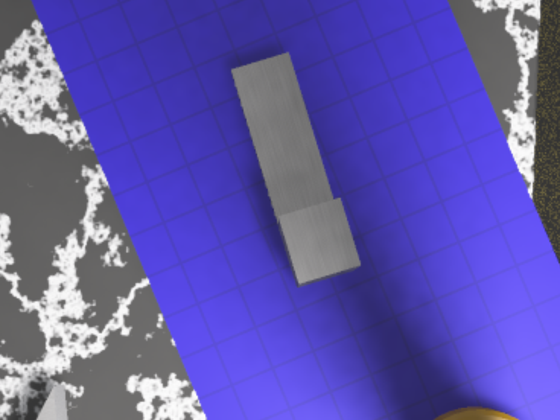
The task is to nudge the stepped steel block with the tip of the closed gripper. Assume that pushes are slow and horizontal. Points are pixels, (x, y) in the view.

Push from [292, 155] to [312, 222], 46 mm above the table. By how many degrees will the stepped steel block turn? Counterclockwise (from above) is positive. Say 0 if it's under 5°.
0
